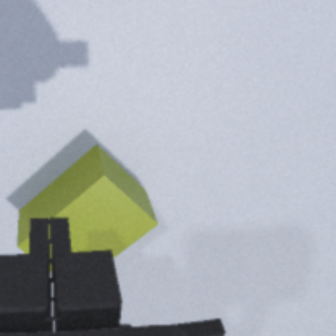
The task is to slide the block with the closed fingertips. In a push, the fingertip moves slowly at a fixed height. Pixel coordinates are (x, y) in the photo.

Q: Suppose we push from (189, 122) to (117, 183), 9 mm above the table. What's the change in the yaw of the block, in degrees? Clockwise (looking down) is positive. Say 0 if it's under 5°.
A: 0
